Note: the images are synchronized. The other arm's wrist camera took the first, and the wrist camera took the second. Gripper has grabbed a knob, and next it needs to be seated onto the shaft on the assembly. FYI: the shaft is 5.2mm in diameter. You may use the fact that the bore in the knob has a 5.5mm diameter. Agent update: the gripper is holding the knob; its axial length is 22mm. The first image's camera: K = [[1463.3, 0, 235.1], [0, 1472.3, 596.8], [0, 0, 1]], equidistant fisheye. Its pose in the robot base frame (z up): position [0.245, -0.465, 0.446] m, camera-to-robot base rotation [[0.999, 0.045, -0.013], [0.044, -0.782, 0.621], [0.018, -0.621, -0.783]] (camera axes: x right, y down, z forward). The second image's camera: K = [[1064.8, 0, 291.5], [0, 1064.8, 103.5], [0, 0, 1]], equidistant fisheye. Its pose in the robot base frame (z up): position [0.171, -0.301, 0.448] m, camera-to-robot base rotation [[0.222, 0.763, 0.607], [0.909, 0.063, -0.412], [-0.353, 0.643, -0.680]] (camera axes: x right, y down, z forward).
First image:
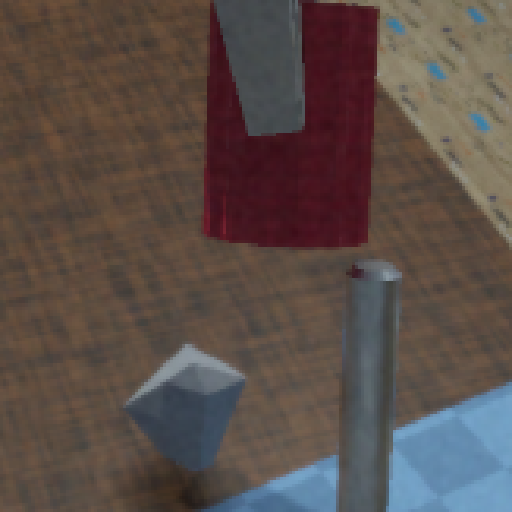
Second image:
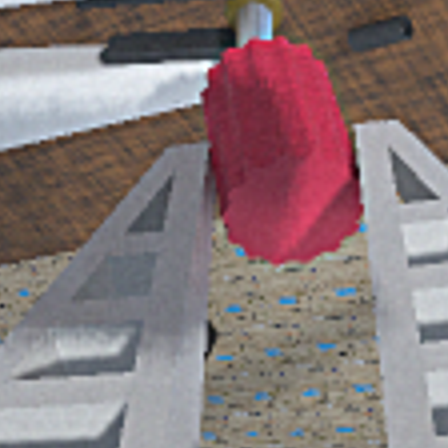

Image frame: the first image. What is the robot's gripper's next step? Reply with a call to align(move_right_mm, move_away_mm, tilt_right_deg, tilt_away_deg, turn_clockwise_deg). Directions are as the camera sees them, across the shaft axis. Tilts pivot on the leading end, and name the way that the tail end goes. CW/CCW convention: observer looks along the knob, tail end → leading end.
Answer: align(8.3, -3.2, -1, -8, 0)
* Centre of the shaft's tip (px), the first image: (373, 265)
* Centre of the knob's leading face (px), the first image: (285, 237)
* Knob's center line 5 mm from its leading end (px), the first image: (287, 184)
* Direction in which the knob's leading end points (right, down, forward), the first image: [-0.04, 0.93, 0.35]
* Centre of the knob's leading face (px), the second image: (265, 90)
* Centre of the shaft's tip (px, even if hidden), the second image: (253, 140)
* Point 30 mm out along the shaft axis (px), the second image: (253, 322)
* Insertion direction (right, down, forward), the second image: [-0.03, -0.60, 0.80]
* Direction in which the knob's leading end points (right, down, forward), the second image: [-0.16, -0.58, 0.80]
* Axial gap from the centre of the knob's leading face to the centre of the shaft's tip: 1 mm
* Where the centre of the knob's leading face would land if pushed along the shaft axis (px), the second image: (265, 83)
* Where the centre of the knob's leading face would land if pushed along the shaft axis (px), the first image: (284, 252)
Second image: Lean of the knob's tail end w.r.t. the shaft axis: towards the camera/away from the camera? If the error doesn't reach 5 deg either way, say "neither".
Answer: neither
